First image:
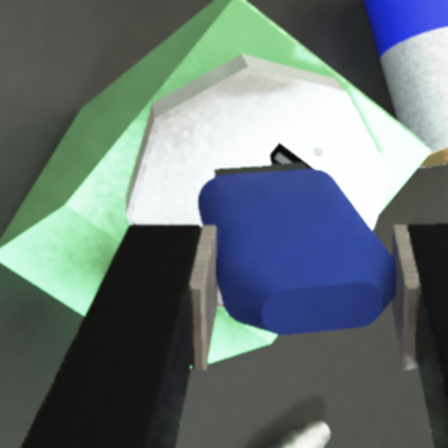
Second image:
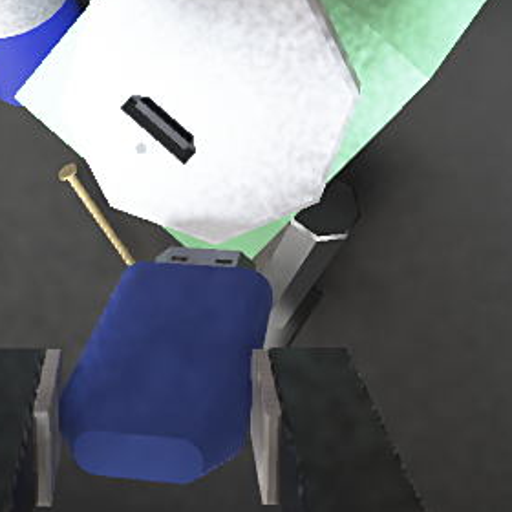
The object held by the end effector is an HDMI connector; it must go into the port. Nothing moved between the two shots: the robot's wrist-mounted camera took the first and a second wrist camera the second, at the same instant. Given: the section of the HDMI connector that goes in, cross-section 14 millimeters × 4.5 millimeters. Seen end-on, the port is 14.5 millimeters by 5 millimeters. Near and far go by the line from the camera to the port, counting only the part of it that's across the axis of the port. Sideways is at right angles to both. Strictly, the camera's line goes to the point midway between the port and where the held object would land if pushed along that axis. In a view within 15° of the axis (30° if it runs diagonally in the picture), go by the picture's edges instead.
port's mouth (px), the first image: [299, 173]
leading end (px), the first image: [259, 179]
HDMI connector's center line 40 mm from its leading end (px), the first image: [309, 281]
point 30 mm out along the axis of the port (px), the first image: [334, 237]
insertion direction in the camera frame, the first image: [-0.19, -0.21, 0.96]
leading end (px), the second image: [205, 262]
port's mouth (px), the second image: [161, 126]
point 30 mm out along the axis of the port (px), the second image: [122, 178]
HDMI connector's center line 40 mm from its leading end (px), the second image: [151, 417]
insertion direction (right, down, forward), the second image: [0.18, -0.27, 0.94]
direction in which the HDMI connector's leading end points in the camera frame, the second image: [0.18, -0.32, 0.93]
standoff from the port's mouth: 31.4 mm
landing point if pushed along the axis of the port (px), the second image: [232, 194]
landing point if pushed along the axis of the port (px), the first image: [234, 120]
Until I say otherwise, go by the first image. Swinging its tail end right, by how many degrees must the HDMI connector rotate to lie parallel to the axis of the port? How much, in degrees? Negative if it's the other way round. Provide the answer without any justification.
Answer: -1
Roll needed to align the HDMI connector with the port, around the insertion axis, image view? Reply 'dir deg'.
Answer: cw 40
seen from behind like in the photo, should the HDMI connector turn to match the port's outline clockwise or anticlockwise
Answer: clockwise
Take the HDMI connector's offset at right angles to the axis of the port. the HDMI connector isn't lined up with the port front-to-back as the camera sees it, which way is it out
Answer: forward, toward the camera
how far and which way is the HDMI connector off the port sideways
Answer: 6.6 mm left
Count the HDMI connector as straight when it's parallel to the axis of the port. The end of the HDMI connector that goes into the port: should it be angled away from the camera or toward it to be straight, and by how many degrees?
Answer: Toward the camera, 3°
